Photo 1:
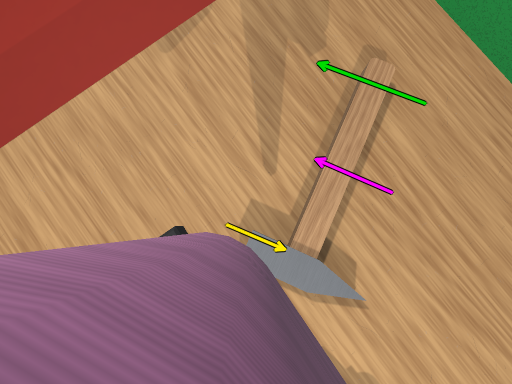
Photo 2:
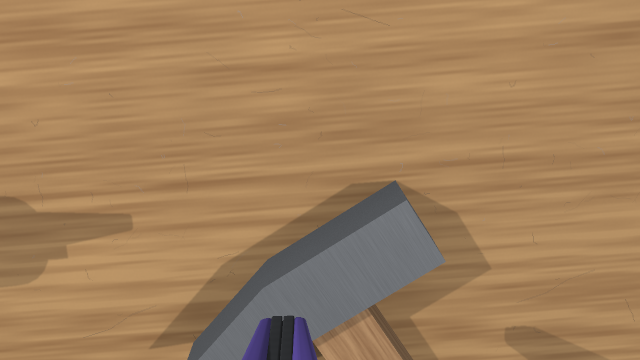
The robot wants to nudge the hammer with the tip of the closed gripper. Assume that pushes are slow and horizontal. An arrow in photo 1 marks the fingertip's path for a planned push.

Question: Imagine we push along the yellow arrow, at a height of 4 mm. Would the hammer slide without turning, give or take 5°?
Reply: Yes.

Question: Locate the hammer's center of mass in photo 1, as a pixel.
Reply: [297, 253]
